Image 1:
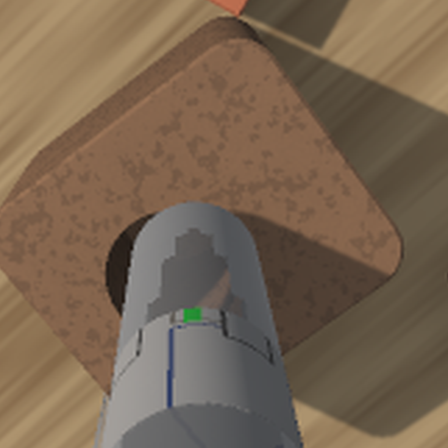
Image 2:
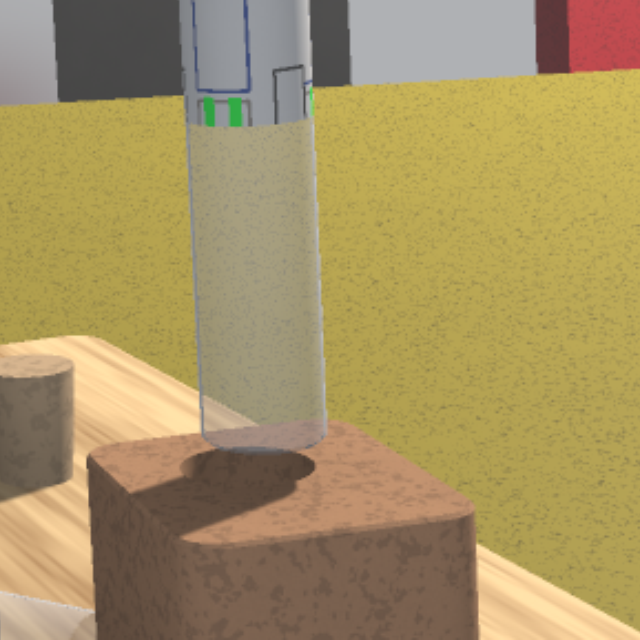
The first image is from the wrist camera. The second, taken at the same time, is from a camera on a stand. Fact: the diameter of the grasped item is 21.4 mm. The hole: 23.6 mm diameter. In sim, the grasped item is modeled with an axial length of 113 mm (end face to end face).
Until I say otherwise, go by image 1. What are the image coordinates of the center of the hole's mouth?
(172, 275)
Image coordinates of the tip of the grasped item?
(194, 262)
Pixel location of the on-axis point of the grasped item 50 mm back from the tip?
(198, 372)
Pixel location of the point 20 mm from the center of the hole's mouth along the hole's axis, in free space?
(171, 312)
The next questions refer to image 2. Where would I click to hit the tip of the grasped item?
(263, 438)
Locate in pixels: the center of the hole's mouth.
(247, 466)
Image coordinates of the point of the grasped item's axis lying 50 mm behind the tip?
(250, 153)
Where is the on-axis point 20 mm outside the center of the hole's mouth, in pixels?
(241, 355)
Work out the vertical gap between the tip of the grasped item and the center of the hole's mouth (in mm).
6.6 mm
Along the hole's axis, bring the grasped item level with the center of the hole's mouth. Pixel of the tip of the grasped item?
(265, 475)
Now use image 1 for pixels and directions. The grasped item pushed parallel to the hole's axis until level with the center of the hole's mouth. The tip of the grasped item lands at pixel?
(194, 251)
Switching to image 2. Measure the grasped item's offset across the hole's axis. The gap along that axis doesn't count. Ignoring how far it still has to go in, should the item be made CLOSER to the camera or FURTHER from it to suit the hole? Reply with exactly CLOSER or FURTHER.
FURTHER
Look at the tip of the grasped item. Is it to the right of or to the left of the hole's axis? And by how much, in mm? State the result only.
right, 3.1 mm
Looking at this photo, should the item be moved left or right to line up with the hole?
It should be moved left.
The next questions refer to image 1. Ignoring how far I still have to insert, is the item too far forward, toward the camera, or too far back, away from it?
It's too far forward.
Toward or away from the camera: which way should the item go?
Away from the camera
